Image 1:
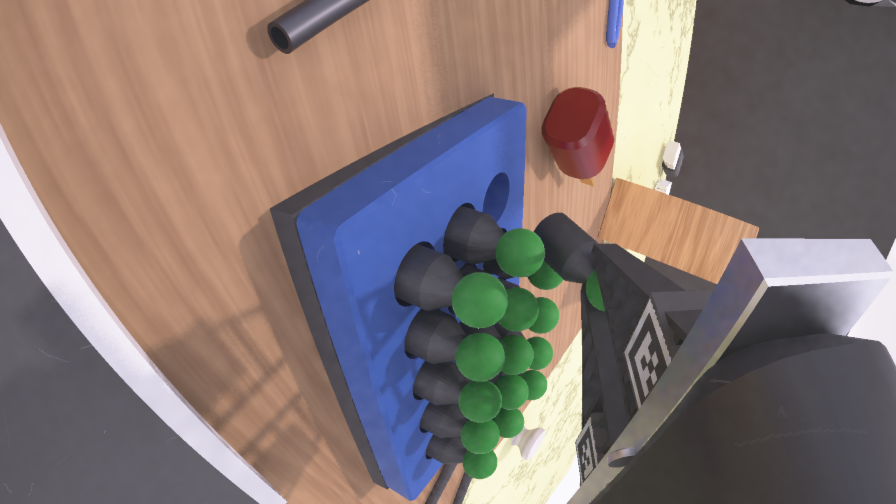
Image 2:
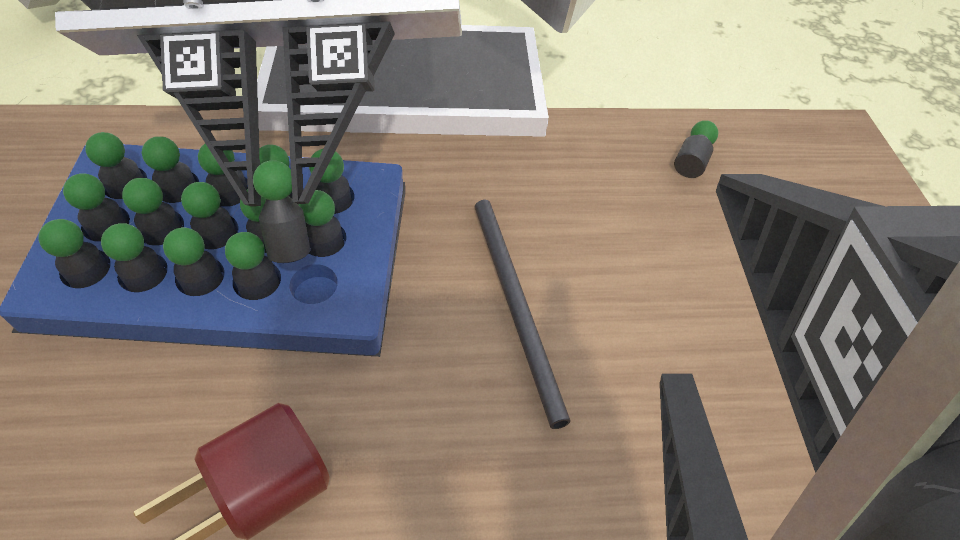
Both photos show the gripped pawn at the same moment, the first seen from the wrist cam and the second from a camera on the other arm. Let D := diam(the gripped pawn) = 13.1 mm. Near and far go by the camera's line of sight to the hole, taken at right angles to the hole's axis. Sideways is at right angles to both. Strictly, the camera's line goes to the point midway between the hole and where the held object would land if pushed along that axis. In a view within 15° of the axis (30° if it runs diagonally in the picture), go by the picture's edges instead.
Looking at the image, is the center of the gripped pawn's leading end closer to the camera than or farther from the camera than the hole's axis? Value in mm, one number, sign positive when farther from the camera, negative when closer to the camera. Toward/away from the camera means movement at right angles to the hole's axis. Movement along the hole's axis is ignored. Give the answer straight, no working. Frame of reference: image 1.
+2.8

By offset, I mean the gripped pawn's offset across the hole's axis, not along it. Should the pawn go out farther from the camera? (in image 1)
No

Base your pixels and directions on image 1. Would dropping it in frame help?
No

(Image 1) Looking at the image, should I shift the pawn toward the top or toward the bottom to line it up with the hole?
Shift it toward the top of the image.

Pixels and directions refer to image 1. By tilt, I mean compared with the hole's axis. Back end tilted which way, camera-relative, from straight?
Toward the camera.

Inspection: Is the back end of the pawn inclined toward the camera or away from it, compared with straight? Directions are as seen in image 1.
The back end is inclined 18° toward the camera.

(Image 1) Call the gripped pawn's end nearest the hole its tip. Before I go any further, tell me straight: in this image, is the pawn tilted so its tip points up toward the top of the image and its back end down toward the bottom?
Yes

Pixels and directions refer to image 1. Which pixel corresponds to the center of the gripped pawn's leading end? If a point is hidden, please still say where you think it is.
(548, 231)

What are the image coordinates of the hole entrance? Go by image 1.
(496, 199)

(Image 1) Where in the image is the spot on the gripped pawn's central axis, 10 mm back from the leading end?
(572, 253)

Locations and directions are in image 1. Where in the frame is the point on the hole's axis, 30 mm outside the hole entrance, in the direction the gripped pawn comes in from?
(598, 229)

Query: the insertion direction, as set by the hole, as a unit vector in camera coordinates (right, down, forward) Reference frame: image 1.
[-0.83, -0.30, 0.47]

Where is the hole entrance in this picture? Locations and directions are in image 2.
(313, 283)

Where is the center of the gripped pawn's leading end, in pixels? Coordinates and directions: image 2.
(289, 253)

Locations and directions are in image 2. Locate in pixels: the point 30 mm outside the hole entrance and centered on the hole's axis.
(298, 228)

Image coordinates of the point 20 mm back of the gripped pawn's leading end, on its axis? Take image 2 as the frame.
(276, 194)

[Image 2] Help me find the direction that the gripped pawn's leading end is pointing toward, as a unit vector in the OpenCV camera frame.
[0.04, 0.87, 0.49]

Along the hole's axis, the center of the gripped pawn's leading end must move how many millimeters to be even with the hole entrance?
16.3 mm

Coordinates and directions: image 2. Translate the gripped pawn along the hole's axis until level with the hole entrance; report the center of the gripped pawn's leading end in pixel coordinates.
(298, 282)

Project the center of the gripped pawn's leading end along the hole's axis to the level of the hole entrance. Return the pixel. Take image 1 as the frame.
(496, 215)
